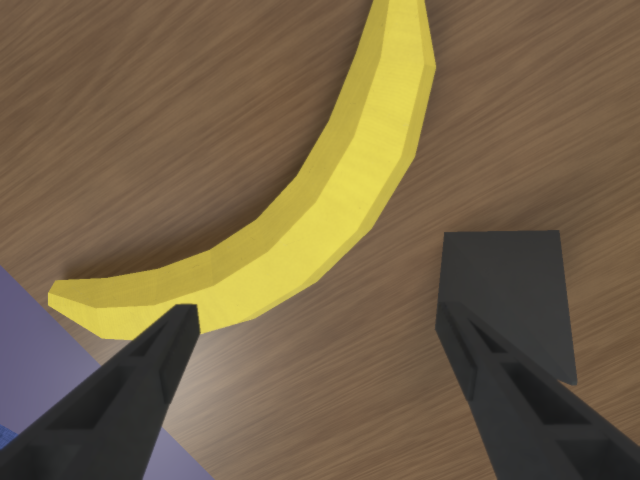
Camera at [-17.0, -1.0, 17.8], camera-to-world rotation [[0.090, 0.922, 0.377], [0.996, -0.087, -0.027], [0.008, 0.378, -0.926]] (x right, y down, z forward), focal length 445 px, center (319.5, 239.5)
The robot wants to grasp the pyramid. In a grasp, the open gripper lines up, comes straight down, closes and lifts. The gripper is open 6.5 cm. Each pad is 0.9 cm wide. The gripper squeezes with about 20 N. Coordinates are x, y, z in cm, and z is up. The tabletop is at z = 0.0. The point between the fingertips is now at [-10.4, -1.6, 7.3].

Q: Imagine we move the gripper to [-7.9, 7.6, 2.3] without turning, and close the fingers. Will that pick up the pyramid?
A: Yes.

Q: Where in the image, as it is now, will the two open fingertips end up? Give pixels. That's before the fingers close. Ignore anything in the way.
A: [473, 285] and [638, 283]
